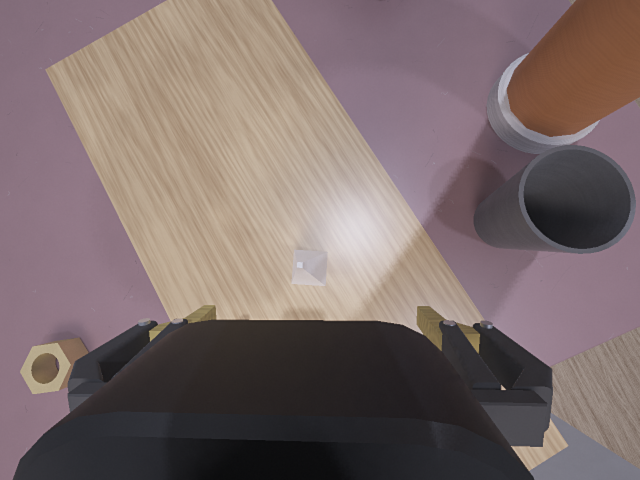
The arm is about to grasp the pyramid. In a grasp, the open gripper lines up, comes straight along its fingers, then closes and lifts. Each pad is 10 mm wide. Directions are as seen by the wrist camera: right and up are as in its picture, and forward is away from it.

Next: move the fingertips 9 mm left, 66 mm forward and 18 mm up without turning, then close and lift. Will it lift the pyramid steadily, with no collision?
Yes

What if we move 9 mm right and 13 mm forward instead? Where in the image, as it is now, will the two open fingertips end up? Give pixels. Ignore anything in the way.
[239, 308] and [424, 309]

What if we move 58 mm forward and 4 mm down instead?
[245, 299] and [388, 299]

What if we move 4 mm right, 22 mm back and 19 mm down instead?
[207, 369] and [443, 372]

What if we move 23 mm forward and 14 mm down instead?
[229, 327] and [403, 329]

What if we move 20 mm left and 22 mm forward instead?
[197, 304] and [371, 305]

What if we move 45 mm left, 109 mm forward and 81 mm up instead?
[211, 195] and [325, 194]
